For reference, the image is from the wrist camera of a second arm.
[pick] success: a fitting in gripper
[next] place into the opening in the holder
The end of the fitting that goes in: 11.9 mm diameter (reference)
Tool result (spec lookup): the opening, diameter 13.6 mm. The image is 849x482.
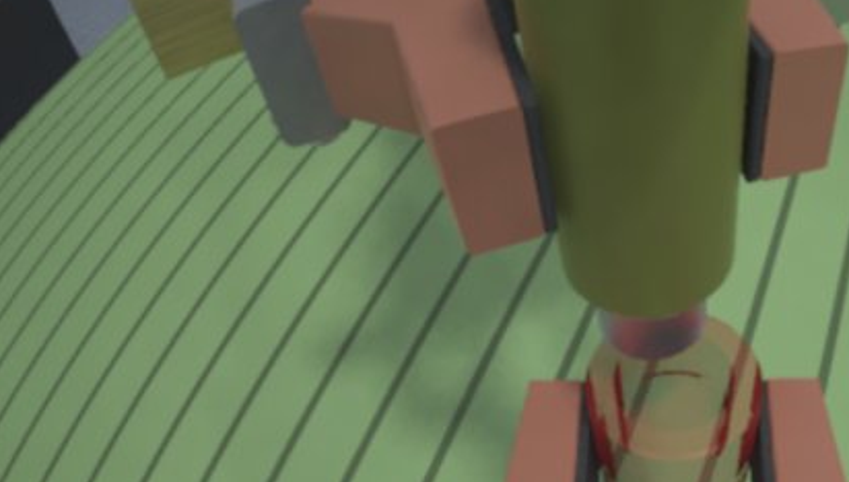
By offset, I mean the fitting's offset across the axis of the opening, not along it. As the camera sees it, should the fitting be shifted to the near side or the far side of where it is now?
the near side
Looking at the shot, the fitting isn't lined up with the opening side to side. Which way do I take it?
Right
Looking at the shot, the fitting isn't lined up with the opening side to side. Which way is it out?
Left
